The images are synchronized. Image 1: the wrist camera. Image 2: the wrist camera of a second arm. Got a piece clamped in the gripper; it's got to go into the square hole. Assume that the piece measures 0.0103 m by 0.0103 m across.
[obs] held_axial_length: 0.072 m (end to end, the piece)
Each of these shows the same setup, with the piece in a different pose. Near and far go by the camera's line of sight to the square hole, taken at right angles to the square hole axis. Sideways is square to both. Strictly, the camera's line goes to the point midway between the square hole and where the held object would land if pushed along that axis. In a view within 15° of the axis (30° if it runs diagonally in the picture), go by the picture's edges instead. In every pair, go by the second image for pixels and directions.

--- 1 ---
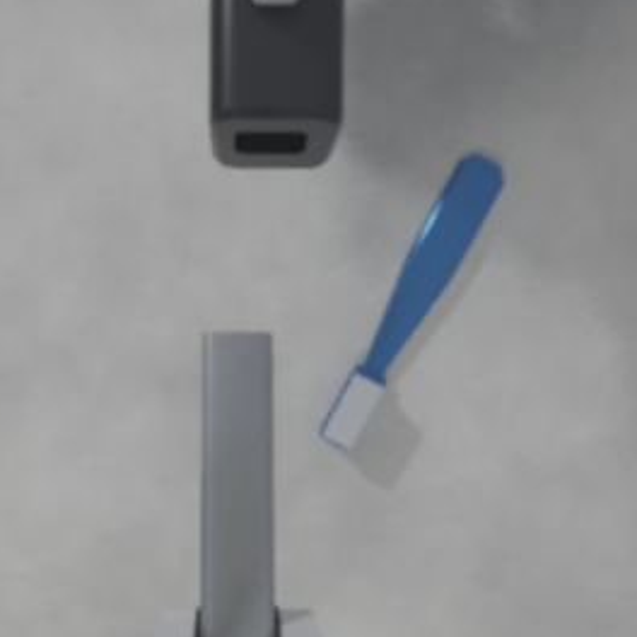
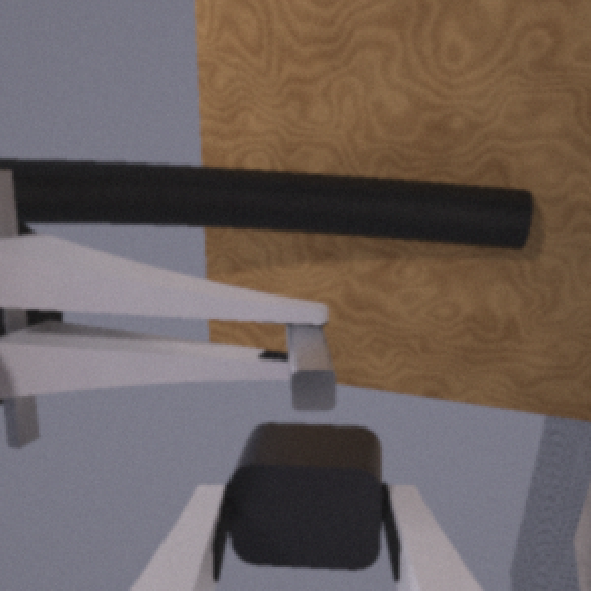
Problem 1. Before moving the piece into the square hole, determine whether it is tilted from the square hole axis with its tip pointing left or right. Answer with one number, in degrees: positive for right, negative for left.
7.7
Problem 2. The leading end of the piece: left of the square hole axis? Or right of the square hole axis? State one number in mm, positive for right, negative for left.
-2.0
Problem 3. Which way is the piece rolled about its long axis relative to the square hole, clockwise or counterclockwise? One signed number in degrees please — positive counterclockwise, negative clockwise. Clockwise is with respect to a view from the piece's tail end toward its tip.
0.0
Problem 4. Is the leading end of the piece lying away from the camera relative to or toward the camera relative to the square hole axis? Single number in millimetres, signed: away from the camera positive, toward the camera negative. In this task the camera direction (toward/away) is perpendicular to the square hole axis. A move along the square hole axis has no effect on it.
-4.4
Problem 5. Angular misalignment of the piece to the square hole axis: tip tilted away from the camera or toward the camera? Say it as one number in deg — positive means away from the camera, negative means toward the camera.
-2.0
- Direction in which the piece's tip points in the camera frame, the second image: [0.05, 0.26, -0.96]
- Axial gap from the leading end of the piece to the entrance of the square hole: 29.4 mm

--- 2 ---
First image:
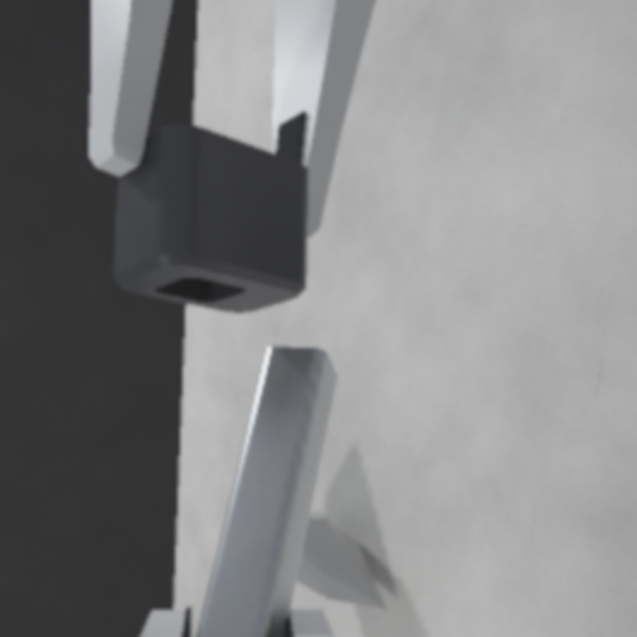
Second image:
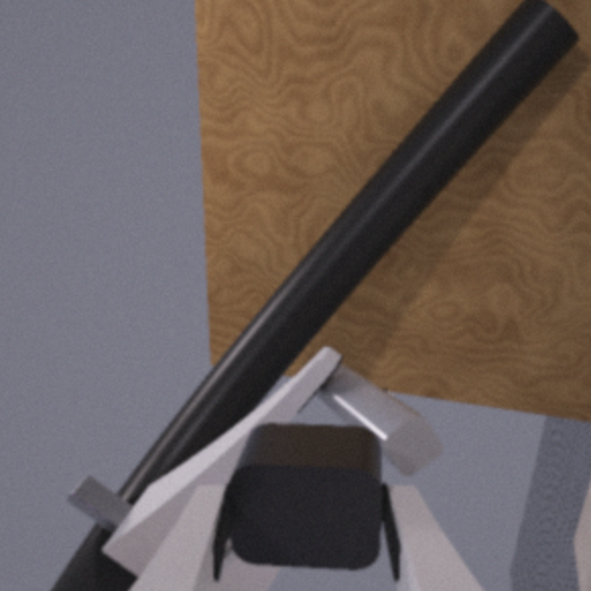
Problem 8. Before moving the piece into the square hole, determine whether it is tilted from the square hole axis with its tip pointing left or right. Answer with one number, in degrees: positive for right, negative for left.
18.7
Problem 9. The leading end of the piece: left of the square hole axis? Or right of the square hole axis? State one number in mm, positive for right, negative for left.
20.9
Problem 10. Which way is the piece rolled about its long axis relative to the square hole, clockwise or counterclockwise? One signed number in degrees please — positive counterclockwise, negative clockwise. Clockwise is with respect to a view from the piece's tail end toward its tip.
-31.9
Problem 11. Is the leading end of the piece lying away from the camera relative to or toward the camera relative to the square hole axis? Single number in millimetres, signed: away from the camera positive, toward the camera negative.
-1.8
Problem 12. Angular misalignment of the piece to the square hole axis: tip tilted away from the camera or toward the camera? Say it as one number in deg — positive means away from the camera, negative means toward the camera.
-7.2
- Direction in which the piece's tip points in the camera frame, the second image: [0.24, 0.15, -0.96]
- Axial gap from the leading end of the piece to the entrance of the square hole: 7.8 mm

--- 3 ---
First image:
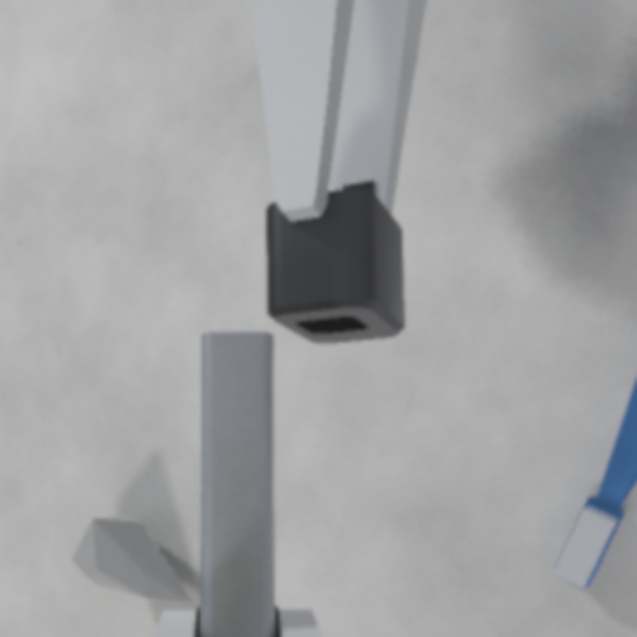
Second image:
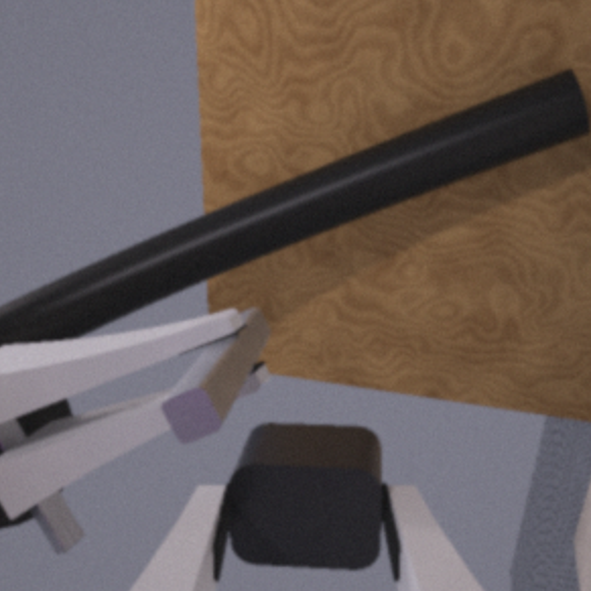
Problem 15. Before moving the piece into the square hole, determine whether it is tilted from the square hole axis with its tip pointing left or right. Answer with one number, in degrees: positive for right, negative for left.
0.0
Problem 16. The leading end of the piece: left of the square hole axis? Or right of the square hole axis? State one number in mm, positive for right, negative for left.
-24.8
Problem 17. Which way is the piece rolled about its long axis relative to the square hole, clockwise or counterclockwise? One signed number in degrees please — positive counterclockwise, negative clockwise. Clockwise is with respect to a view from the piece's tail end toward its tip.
-25.5
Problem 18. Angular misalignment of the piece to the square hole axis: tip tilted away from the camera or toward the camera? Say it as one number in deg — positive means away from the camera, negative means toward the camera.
0.0
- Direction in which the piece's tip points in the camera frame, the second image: [-0.09, 0.26, -0.96]
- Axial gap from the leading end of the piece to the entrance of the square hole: 6.9 mm

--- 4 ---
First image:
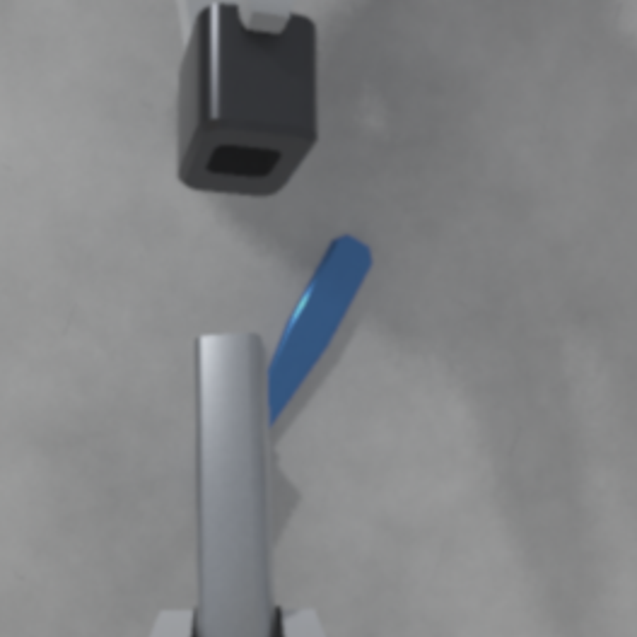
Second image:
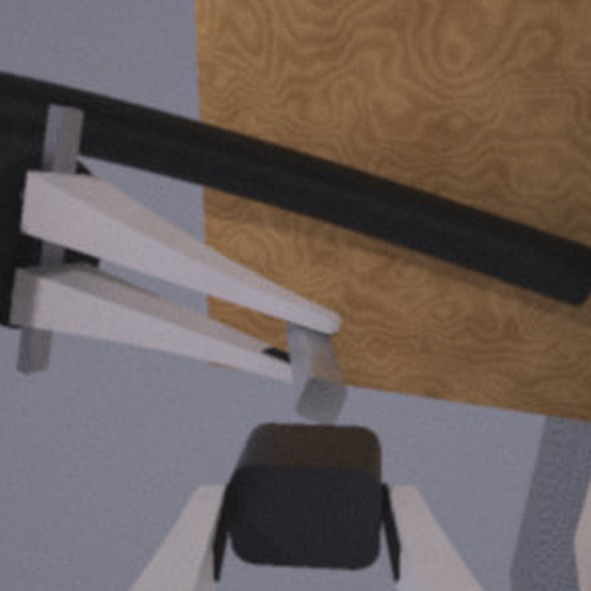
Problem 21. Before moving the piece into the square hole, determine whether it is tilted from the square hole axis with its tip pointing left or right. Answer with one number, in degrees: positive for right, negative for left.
8.4
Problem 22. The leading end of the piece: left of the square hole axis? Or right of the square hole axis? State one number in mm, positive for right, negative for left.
0.3
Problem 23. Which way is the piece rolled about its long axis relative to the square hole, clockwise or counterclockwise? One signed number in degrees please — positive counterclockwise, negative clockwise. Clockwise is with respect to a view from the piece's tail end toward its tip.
22.4
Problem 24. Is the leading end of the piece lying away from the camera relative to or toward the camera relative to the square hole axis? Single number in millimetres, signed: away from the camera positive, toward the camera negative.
-1.9
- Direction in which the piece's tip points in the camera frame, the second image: [0.05, 0.28, -0.96]
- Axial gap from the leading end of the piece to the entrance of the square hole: 30.0 mm

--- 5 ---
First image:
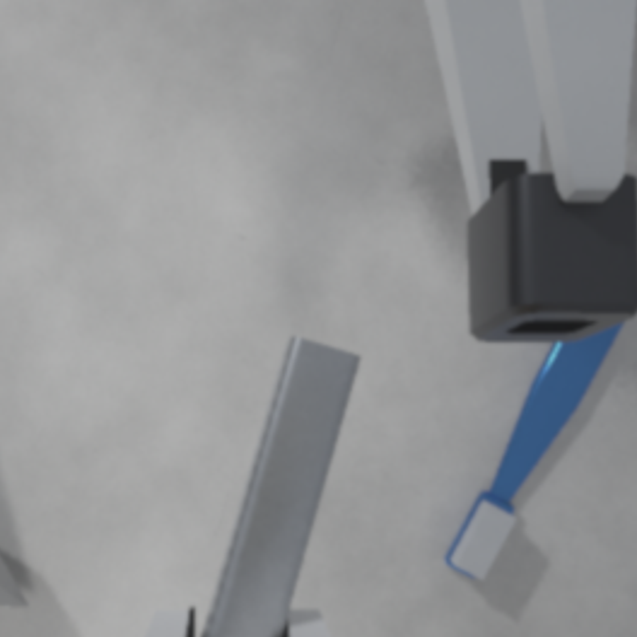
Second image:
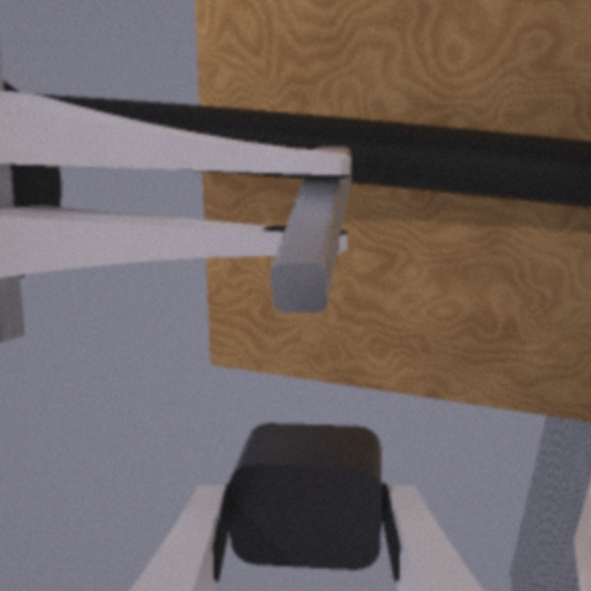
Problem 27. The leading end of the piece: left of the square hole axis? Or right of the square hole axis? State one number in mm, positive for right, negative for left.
-11.2
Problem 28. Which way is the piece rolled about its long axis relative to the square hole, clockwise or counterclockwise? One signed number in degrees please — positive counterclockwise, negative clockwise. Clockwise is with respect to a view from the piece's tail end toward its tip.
-1.9
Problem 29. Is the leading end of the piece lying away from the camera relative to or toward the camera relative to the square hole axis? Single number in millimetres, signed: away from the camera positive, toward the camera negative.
-32.1
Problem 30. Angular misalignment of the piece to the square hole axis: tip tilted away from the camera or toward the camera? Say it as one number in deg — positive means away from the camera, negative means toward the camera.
15.9
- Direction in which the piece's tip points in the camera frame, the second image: [-0.12, 0.52, -0.85]
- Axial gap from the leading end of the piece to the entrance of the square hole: 4.0 mm
